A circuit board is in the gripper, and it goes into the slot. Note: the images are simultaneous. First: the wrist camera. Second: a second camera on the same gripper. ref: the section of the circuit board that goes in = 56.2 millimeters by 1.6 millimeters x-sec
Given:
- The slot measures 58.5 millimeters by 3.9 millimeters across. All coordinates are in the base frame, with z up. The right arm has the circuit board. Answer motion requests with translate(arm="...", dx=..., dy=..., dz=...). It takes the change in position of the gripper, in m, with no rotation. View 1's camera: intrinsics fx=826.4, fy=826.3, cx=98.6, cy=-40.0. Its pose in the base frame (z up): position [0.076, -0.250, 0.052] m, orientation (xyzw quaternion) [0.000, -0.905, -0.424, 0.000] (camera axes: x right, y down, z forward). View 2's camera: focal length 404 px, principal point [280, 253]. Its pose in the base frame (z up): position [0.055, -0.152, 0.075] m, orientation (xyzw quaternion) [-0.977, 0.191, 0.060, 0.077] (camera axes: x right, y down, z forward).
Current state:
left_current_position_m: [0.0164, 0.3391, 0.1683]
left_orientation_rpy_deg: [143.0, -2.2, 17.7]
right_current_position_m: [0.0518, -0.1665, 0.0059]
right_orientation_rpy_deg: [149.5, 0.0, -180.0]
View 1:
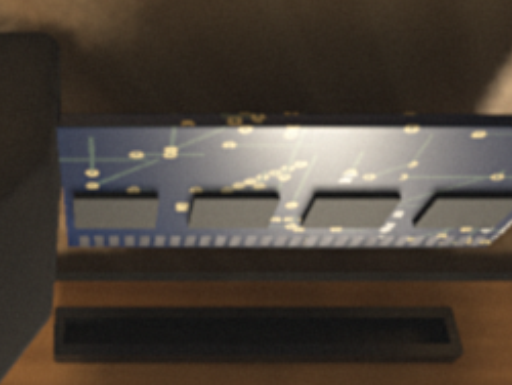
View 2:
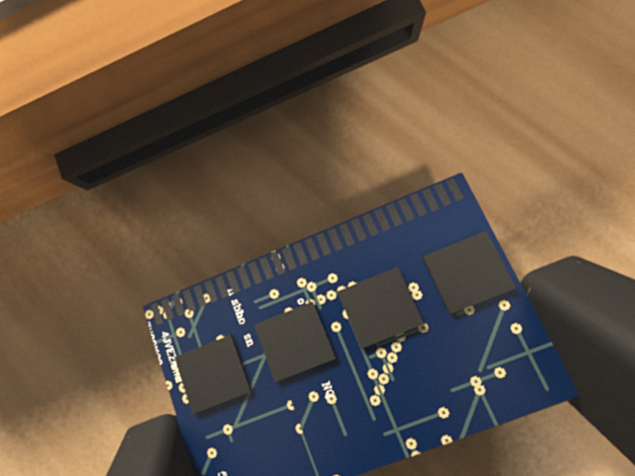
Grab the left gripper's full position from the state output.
[0.0164, 0.3391, 0.1683]
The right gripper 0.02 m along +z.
translate(arm="right", dx=0.0000, dy=0.0000, dz=0.0200)
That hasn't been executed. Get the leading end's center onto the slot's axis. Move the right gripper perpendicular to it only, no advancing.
translate(arm="right", dx=0.0000, dy=0.0000, dz=0.0050)
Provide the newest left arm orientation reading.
[143.0, -2.2, 17.7]
